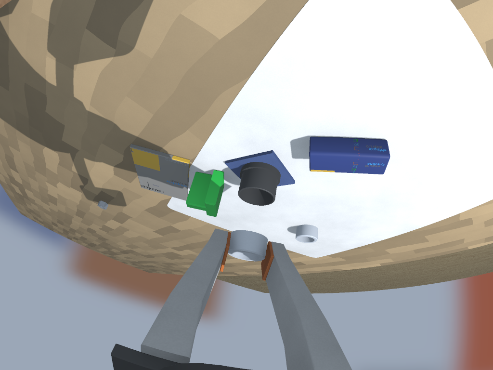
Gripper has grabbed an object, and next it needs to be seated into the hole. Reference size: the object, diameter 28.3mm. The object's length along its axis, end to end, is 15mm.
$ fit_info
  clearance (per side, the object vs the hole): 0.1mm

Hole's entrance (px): [256, 197]
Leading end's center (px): [249, 237]
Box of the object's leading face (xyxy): [230, 230, 267, 243]
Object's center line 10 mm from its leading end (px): [246, 250]
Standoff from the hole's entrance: 36.8 mm
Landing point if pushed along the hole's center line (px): [257, 194]
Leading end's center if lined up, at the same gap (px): [248, 239]
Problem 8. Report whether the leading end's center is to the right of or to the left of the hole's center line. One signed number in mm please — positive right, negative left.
0.1
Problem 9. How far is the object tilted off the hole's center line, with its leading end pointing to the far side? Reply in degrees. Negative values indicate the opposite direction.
0.3
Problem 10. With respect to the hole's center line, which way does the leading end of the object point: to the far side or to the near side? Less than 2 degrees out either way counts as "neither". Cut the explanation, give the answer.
neither
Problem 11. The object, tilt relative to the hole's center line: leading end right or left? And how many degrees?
Left, 0.1 degrees
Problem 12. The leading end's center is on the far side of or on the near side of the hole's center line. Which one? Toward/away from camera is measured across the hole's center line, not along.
Near side
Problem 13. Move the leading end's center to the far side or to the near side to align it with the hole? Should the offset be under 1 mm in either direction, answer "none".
Far side
